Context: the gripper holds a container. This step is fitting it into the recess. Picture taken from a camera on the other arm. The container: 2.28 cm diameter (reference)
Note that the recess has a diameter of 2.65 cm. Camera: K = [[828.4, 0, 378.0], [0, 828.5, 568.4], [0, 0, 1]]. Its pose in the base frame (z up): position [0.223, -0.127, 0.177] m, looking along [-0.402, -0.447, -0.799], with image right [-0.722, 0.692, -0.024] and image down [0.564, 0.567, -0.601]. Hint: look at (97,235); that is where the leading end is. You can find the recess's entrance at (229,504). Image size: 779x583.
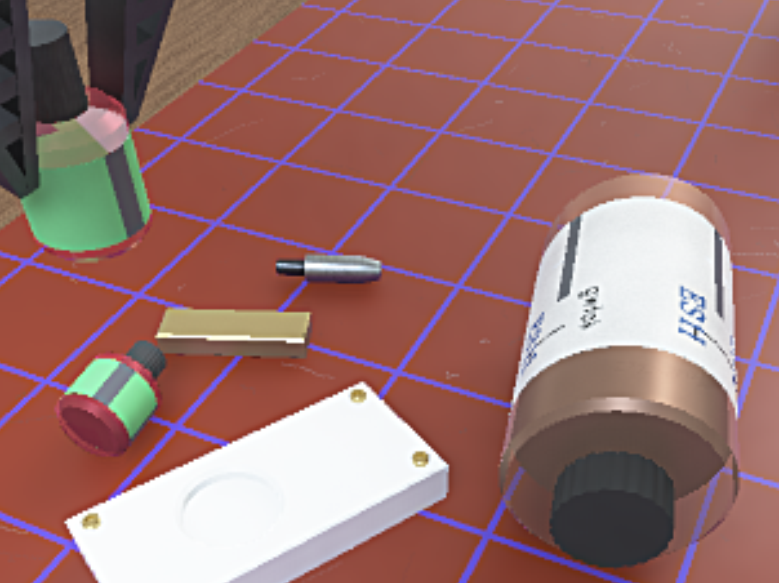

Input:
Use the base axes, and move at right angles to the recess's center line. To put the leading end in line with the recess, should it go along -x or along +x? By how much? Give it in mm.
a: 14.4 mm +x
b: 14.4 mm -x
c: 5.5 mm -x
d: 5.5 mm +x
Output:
c
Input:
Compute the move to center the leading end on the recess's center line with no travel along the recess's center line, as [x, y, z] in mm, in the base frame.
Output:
[-5.5, 16.1, 0.0]
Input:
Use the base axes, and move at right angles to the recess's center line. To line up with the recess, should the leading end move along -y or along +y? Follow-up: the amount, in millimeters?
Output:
+y, 16.1 mm
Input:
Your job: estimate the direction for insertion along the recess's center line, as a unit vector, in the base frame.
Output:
[0.00, 0.00, -1.00]
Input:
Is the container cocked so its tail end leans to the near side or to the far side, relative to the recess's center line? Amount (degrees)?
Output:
0°
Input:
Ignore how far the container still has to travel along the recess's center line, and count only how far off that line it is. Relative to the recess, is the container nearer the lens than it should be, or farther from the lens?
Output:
Farther
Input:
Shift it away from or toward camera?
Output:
Toward
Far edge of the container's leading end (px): (91,211)
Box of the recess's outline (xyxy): [179, 468, 279, 544]
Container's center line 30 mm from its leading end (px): (45,73)
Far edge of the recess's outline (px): (219,470)
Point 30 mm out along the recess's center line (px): (208,420)
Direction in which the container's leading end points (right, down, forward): [0.02, 0.60, 0.80]
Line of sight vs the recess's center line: 43°
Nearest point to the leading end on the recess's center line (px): (166,255)
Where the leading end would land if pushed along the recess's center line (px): (176,484)
